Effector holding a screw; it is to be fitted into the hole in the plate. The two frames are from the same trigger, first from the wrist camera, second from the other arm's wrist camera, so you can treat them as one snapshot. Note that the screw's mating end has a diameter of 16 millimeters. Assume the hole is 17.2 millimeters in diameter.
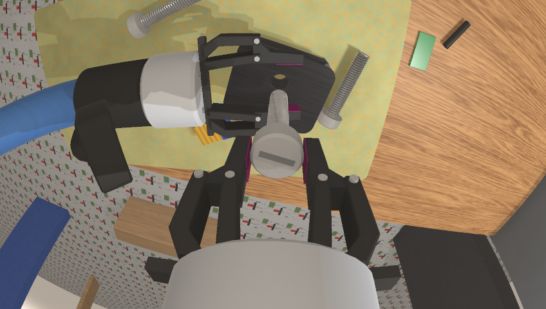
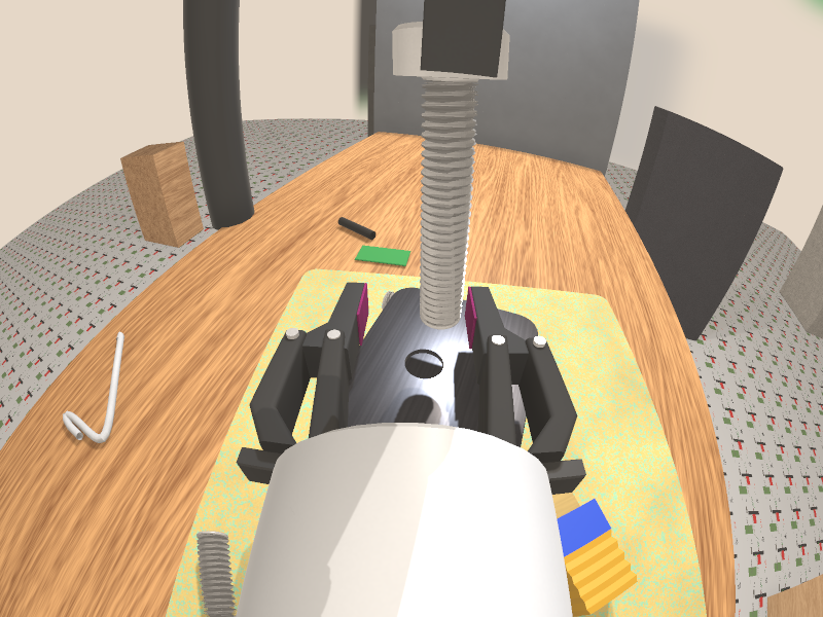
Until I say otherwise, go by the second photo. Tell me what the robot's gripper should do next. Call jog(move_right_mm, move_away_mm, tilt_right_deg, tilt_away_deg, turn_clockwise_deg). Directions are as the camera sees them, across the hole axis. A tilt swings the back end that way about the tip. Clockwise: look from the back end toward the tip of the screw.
jog(-4.1, 0.1, 3, 0, 0)
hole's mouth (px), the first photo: (279, 82)
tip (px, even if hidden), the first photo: (278, 97)
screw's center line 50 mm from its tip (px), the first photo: (278, 121)
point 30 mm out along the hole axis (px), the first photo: (279, 93)
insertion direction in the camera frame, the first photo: [0.03, -0.58, 0.81]
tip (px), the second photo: (440, 316)
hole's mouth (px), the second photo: (424, 363)
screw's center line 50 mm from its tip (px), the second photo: (446, 192)
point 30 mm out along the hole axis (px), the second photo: (429, 311)
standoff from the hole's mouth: 28.4 mm
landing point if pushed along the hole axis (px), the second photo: (433, 364)
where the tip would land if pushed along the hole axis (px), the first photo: (279, 86)
